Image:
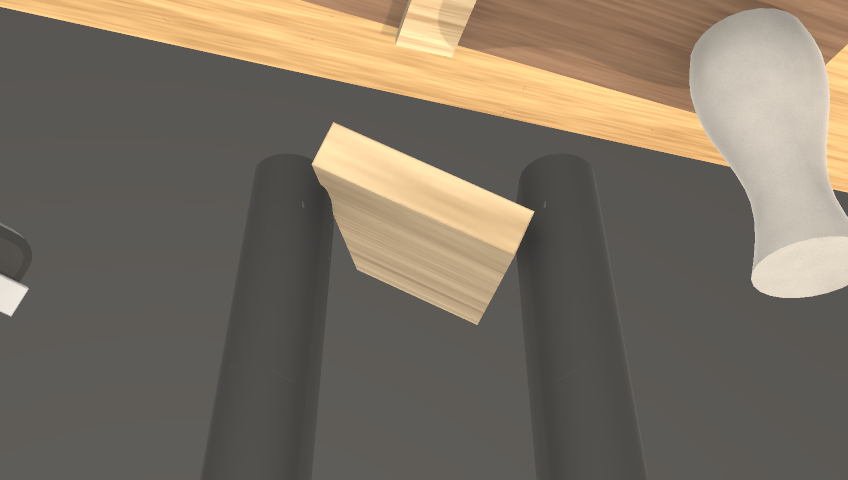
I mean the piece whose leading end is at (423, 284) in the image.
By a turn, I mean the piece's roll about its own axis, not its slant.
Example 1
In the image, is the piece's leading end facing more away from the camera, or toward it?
Away
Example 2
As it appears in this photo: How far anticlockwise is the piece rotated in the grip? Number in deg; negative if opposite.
-25
